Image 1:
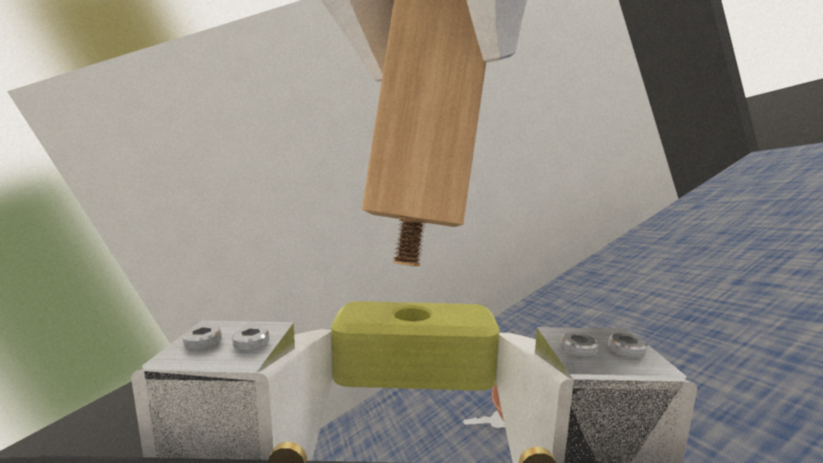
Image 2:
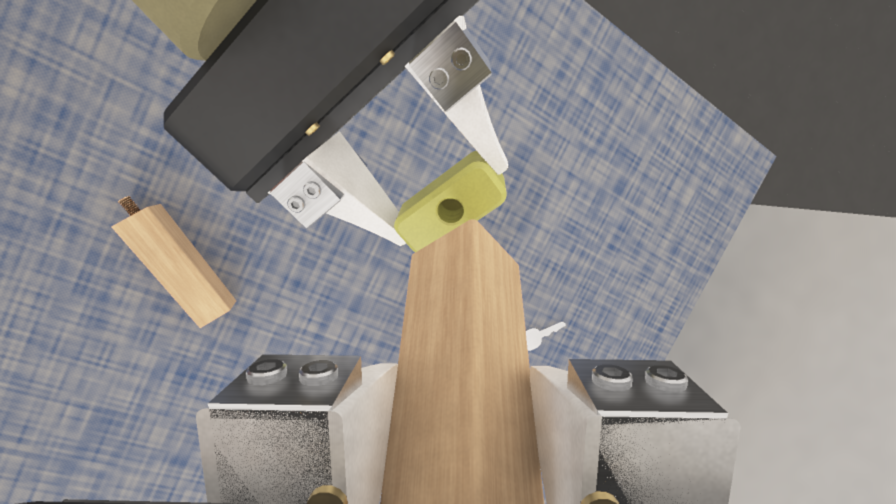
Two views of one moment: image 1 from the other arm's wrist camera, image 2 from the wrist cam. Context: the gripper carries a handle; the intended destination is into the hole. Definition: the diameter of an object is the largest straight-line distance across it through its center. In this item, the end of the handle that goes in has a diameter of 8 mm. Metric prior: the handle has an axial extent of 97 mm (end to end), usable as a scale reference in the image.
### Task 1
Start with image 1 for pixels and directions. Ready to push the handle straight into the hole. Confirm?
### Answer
Not yet. Tilt the handle's tail end 8 degrees to the left and 12 degrees nearer to the camera, pivoting on its tip. Move the handle 2 mm to the right and 7 mm nearer to the camera. Then push it straight in.
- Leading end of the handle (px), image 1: [406, 264]
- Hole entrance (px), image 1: [412, 312]
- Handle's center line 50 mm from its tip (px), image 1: [433, 81]
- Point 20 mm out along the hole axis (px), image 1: [413, 237]
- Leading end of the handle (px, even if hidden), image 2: [465, 236]
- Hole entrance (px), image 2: [450, 211]
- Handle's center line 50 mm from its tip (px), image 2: [464, 364]
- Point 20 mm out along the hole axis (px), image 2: [446, 236]
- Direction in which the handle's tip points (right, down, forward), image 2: [0.03, -0.69, 0.73]
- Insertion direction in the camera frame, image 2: [0.06, -0.49, 0.87]
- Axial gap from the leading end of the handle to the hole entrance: 11 mm
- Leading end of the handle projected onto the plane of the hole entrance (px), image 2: [466, 223]
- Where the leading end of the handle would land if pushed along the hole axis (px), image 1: [405, 302]
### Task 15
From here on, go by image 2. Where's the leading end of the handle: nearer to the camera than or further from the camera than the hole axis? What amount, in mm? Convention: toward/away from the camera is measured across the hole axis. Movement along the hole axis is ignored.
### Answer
Further, 4 mm
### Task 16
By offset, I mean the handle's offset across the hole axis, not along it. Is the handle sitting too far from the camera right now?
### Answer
Yes
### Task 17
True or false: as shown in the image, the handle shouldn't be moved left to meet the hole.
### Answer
False
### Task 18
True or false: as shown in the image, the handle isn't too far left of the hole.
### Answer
True
